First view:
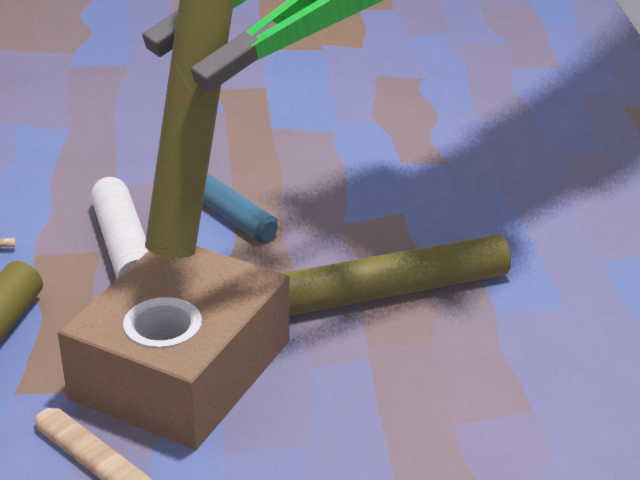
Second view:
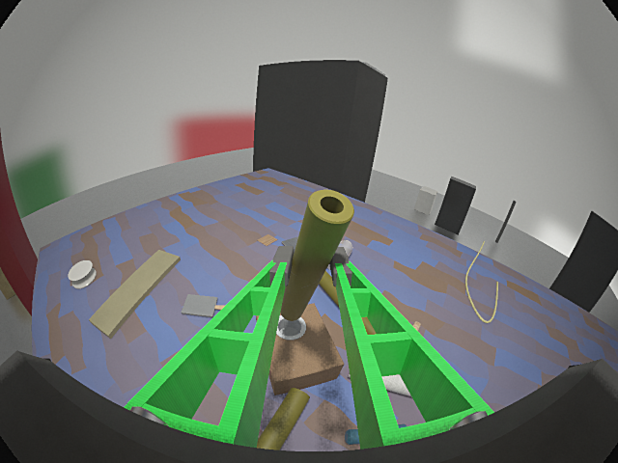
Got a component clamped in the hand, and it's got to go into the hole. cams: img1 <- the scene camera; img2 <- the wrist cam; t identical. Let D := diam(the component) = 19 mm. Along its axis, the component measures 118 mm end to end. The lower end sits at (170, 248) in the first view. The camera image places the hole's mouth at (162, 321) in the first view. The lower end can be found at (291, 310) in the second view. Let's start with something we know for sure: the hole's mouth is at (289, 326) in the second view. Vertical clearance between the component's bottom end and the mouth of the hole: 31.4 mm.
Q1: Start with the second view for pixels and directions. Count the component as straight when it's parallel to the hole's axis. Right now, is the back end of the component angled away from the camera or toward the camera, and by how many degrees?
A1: Toward the camera, 19 degrees
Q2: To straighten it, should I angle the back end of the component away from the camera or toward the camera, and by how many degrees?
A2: Away from the camera, 19 degrees
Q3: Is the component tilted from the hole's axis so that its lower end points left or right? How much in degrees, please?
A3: Left, 6 deg
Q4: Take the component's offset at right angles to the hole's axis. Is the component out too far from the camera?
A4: No
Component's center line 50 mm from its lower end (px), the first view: (189, 119)
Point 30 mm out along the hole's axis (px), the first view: (157, 258)
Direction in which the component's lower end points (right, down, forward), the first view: [-0.18, 0.94, 0.30]
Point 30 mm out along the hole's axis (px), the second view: (291, 305)
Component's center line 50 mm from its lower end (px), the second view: (301, 282)
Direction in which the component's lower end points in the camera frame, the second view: [-0.21, 0.63, 0.75]
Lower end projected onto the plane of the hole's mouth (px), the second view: (289, 331)
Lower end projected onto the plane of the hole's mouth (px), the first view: (174, 314)
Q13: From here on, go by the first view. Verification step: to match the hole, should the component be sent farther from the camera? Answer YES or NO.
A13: NO
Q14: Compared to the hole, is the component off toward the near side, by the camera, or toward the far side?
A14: Toward the far side, 3.6 mm.
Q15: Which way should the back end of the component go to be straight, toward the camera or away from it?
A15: Toward the camera, by 16°.
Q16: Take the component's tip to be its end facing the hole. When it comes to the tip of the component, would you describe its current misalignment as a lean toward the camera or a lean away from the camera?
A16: Toward
